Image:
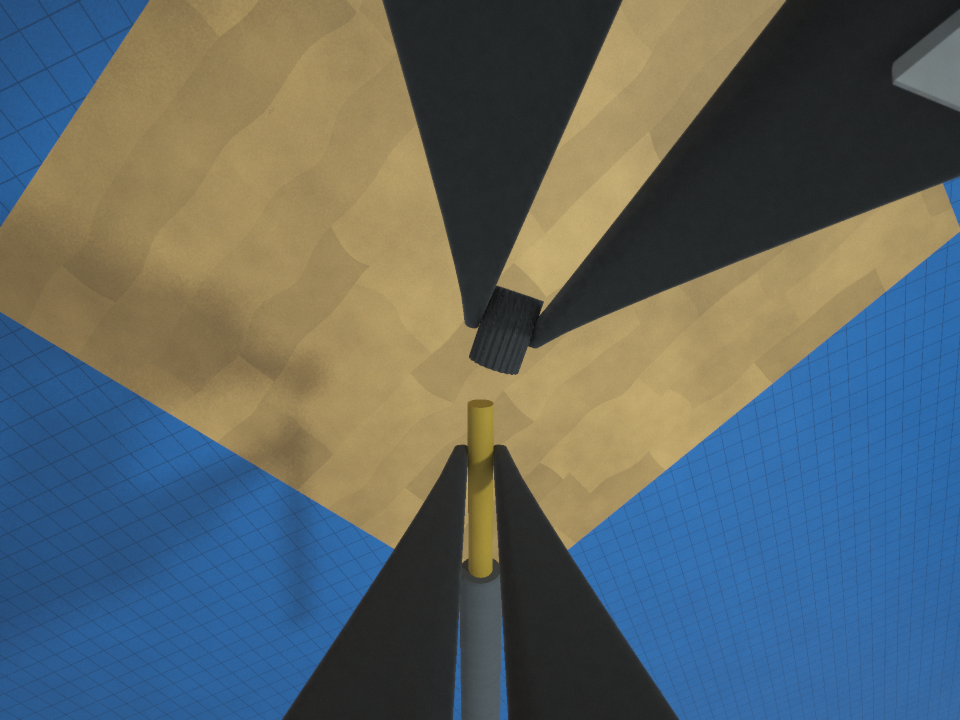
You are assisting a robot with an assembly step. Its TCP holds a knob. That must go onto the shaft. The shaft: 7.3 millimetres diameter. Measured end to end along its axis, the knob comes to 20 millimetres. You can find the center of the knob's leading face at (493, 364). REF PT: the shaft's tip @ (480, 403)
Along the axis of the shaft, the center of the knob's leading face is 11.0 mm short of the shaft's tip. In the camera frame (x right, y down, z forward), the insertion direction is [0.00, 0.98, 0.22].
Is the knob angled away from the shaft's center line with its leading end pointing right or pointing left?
Left
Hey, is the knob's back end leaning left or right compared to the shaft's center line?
Right
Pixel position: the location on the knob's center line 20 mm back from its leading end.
(517, 294)
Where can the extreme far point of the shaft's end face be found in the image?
(480, 399)
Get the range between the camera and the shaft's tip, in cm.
11.1 cm
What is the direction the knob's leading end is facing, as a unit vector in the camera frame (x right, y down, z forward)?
[-0.31, 0.93, 0.20]
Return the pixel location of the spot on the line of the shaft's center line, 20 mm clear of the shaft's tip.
(480, 332)
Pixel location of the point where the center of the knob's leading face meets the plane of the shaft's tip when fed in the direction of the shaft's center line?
(493, 403)
